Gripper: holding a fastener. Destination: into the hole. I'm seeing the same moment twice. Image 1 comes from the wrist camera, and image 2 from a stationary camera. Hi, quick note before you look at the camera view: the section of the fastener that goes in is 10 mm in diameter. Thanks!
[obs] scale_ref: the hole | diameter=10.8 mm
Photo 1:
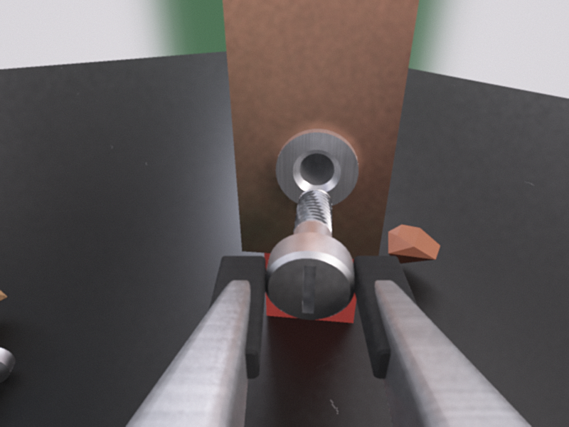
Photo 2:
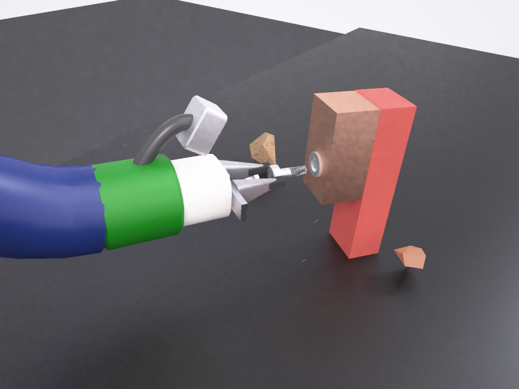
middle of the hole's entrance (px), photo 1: (316, 172)
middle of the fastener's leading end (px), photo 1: (314, 202)
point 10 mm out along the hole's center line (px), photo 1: (315, 187)
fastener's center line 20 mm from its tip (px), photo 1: (312, 243)
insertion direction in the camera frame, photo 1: [0.11, -0.51, 0.85]
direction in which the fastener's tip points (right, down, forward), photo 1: [0.10, -0.52, 0.85]
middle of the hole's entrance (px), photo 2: (313, 164)
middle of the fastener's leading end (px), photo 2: (304, 170)
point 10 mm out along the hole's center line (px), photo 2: (304, 165)
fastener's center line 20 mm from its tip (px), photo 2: (286, 172)
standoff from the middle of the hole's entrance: 9 mm
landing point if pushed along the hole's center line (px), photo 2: (313, 169)
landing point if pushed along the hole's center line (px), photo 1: (316, 188)
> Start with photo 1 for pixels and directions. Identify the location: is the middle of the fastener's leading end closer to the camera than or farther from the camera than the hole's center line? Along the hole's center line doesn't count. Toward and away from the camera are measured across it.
farther
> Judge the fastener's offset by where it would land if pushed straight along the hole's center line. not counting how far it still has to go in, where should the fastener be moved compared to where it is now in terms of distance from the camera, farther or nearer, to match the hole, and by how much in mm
nearer, 5 mm
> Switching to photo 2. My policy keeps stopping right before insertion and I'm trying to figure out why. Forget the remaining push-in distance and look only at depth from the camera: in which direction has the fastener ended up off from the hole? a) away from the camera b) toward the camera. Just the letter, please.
a
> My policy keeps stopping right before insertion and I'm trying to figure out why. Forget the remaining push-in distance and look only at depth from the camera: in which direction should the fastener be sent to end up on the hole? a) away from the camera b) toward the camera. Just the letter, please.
b
